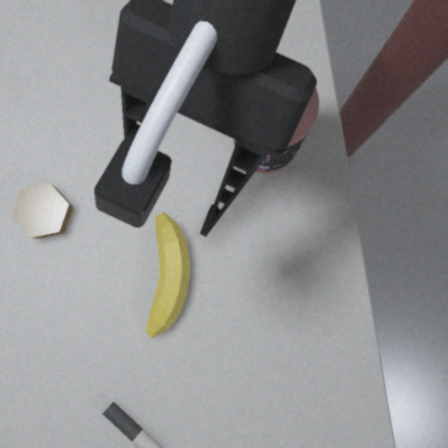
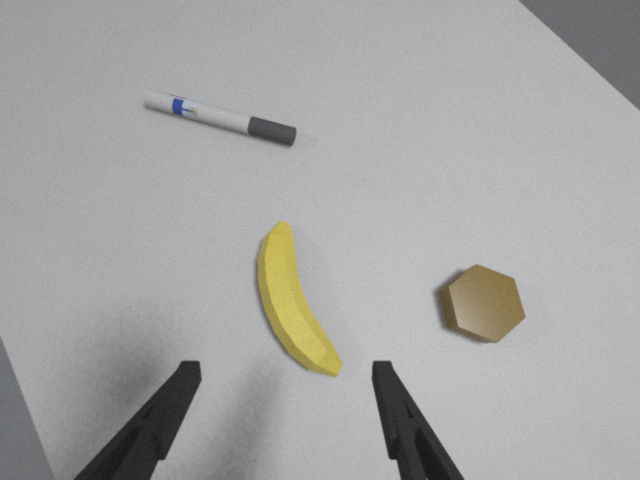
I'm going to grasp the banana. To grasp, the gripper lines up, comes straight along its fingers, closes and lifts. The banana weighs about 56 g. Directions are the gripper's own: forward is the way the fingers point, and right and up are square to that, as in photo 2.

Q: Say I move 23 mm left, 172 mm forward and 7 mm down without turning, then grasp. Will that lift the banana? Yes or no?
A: Yes

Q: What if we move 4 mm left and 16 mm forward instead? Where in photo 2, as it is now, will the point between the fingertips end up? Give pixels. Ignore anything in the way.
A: [279, 342]

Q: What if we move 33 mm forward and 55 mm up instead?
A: [290, 189]

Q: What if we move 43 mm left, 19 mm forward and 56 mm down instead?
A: [193, 450]

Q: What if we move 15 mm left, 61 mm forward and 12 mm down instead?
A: [268, 312]

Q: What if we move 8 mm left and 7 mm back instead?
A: [260, 384]

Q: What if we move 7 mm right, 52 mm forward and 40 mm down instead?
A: [311, 370]

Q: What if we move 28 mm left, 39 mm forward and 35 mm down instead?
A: [235, 378]

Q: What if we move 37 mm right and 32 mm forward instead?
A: [379, 321]
